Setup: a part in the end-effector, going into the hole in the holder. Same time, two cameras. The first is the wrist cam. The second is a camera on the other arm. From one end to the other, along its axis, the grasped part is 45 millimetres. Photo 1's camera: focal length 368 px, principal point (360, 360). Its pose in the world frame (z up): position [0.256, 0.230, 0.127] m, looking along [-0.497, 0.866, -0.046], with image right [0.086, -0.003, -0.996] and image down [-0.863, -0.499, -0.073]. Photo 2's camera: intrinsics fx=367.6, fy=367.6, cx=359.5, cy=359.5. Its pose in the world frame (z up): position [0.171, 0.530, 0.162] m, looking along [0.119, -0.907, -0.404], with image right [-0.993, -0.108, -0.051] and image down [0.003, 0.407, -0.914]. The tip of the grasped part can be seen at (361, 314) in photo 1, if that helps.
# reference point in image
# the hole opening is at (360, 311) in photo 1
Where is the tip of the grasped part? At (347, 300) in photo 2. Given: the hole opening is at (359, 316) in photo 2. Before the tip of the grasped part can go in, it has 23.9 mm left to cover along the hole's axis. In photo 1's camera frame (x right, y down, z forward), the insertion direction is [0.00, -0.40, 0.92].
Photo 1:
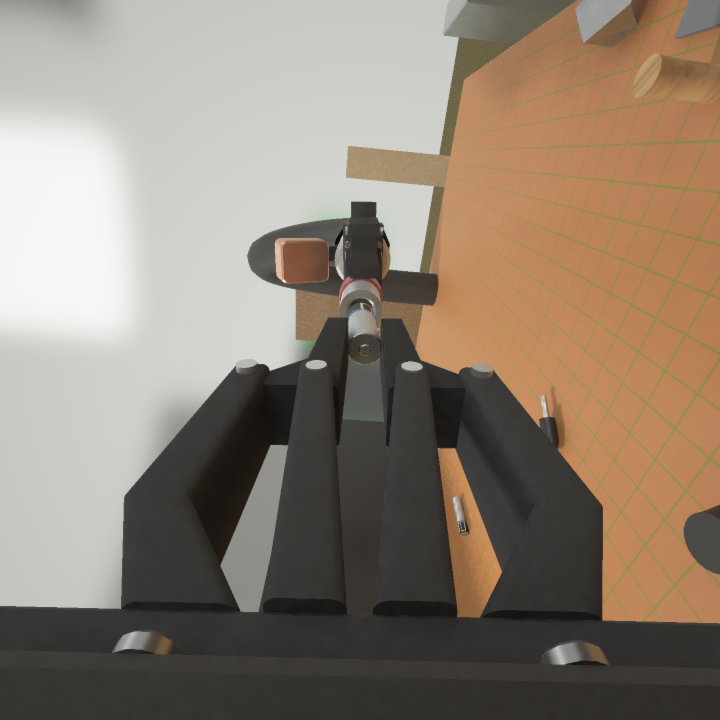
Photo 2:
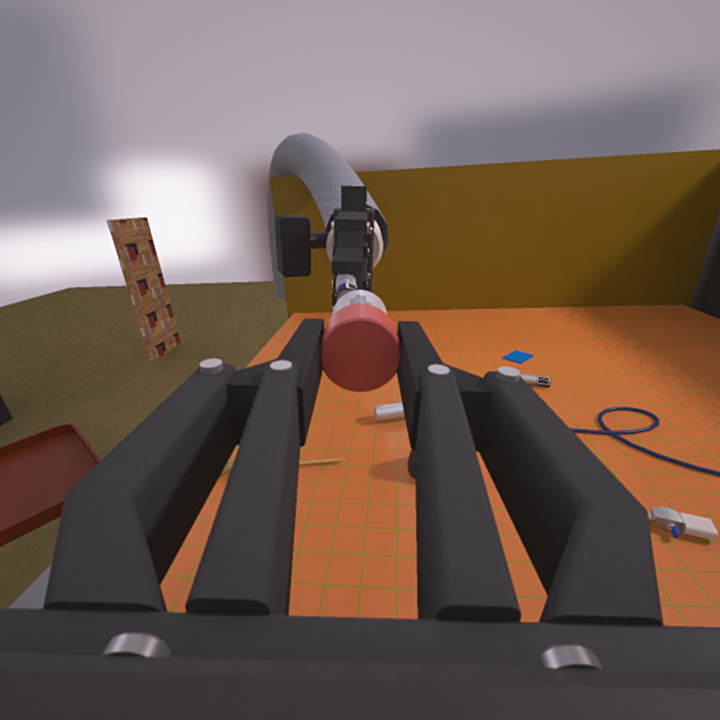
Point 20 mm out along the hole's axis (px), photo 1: (360, 323)
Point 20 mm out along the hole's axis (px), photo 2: (359, 302)
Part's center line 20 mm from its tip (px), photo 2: (346, 290)
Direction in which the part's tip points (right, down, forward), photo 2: [0.05, 0.39, -0.92]
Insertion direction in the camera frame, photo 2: [0.01, 0.42, -0.91]
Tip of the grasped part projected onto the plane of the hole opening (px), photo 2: (346, 316)
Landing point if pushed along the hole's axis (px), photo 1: (360, 300)

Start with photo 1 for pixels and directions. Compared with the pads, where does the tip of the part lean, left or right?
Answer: Left

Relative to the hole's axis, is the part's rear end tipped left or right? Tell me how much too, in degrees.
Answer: Right, 1 degree

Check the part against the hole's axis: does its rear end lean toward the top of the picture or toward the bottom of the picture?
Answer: Up

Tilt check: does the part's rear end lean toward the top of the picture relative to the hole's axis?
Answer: Yes

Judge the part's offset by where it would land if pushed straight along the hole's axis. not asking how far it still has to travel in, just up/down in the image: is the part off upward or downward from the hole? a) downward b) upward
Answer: b
